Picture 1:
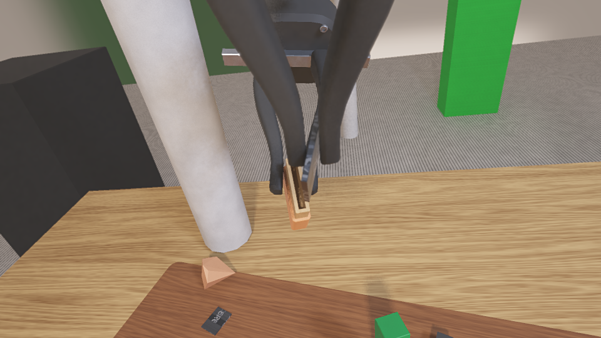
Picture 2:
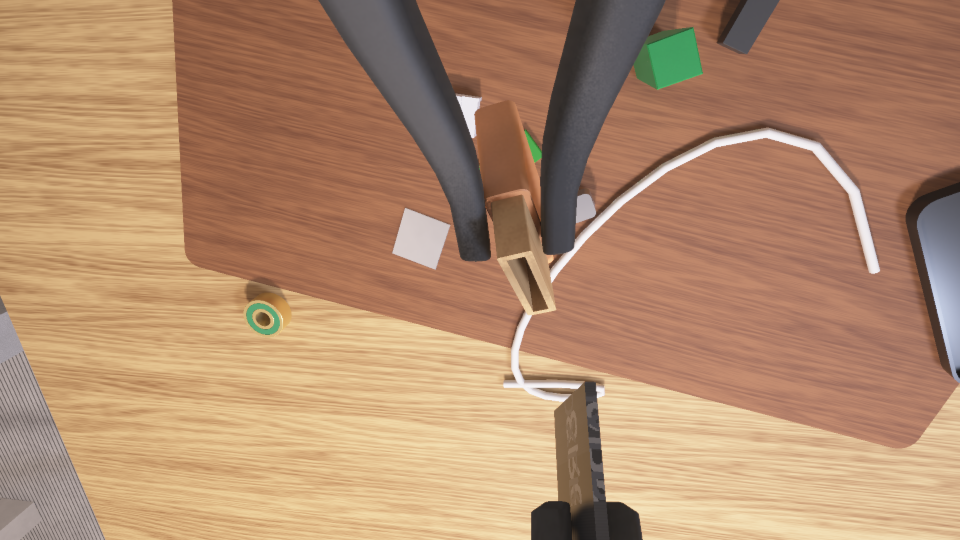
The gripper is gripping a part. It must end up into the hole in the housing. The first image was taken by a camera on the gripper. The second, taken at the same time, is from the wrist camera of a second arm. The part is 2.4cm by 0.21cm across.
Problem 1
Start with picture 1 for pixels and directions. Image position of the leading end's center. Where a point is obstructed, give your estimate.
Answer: (312, 174)
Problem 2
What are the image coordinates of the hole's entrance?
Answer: (297, 184)
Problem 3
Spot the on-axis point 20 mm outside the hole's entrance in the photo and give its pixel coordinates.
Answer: (299, 170)
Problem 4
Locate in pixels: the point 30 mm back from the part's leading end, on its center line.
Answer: (311, 149)
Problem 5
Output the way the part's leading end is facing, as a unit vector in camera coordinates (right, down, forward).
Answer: [0.05, 0.30, 0.95]
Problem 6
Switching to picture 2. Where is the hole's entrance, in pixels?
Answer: (529, 286)
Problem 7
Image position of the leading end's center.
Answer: (572, 397)
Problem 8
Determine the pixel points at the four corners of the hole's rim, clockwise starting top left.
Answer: (506, 260), (525, 256), (548, 308), (533, 311)
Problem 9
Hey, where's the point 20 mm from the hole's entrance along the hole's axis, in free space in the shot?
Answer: (542, 375)
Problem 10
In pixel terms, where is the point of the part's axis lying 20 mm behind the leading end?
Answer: (579, 507)
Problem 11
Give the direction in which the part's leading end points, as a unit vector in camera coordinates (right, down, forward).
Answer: [0.02, -0.89, 0.46]
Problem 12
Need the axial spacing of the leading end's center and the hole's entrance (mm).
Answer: 24.0 mm
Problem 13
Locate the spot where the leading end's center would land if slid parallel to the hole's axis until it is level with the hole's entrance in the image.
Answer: (554, 290)
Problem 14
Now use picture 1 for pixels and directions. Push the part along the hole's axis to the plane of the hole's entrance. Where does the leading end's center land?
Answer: (308, 190)
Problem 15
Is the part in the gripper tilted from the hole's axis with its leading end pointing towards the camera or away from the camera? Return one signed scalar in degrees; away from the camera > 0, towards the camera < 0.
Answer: 4
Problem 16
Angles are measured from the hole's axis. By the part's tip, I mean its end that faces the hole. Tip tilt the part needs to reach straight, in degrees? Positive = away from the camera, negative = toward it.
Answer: -4°
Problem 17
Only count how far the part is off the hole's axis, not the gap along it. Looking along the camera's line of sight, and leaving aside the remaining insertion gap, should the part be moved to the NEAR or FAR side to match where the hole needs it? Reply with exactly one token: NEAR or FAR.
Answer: FAR
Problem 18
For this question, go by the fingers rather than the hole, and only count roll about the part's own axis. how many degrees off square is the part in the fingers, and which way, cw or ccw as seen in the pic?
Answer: 16° cw
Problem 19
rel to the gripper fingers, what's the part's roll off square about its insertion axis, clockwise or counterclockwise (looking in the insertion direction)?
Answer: clockwise
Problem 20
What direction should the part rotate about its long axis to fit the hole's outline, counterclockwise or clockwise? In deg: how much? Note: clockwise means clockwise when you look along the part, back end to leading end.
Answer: counterclockwise, 23°
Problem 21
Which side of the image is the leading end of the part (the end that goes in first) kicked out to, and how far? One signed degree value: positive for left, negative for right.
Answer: -5°
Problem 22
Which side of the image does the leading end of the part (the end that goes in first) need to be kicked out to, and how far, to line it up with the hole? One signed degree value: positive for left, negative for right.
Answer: 5°
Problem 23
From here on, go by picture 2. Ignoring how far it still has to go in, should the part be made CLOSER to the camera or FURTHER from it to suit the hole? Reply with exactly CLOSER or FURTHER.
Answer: CLOSER
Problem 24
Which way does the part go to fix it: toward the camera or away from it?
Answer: Toward the camera, 3.7 mm.
